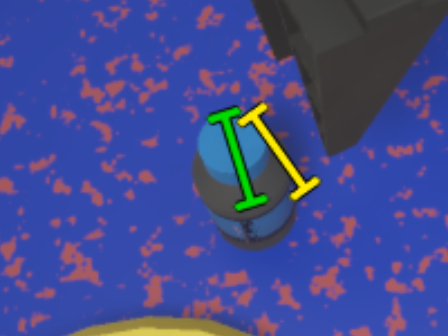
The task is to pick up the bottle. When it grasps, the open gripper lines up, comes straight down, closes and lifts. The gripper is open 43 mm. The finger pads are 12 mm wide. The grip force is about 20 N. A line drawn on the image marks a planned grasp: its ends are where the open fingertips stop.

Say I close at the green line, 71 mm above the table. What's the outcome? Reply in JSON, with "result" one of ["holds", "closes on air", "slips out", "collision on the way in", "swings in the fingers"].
{"result": "holds"}
